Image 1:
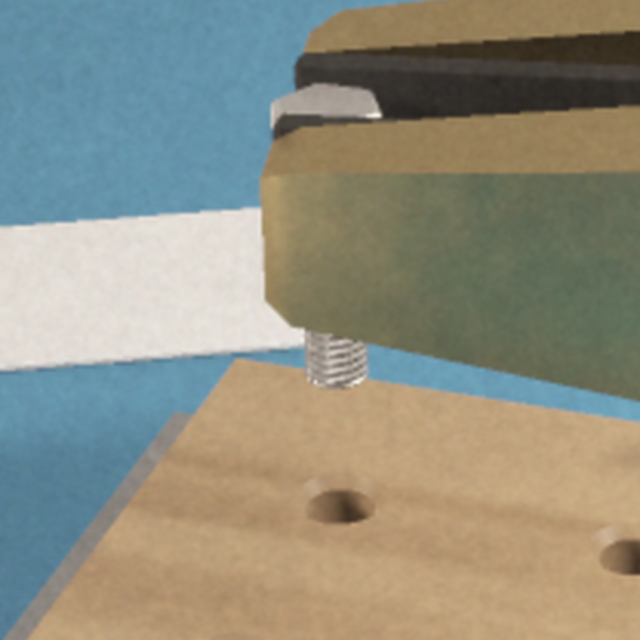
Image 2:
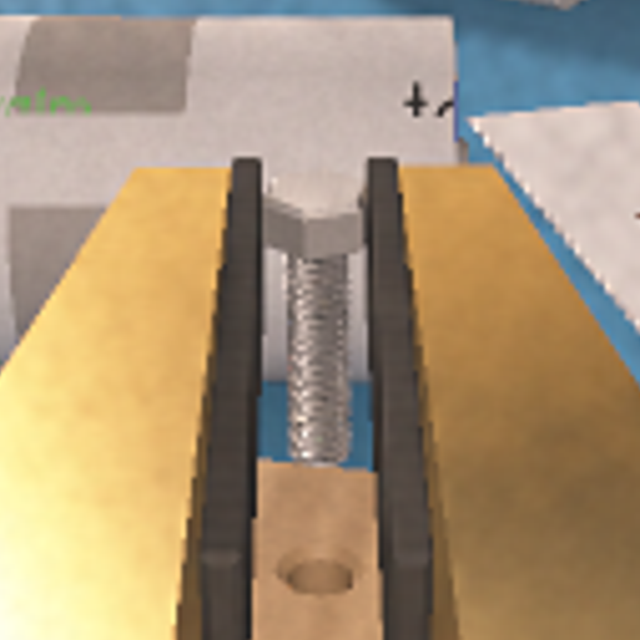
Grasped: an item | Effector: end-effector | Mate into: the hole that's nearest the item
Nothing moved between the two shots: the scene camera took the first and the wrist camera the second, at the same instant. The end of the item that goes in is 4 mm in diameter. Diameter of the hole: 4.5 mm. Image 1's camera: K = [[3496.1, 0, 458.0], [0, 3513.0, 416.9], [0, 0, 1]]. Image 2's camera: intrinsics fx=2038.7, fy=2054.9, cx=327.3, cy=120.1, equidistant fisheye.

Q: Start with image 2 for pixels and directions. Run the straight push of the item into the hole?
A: Yes. It's lined up and straight, so push it straight in.
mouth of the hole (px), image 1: [339, 498]
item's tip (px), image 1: [337, 374]
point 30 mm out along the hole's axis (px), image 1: [323, 72]
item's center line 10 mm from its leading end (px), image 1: [331, 233]
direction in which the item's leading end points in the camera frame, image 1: [0.02, 0.85, 0.53]
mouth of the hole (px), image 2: [320, 569]
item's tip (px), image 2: [319, 453]
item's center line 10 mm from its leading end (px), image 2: [317, 316]
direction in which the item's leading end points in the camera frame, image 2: [0.01, 0.92, 0.38]
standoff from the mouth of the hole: 9.2 mm
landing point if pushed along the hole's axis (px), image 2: [319, 570]
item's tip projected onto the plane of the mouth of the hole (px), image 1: [341, 498]
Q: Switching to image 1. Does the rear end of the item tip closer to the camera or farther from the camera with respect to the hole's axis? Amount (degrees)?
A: 0.4 degrees closer
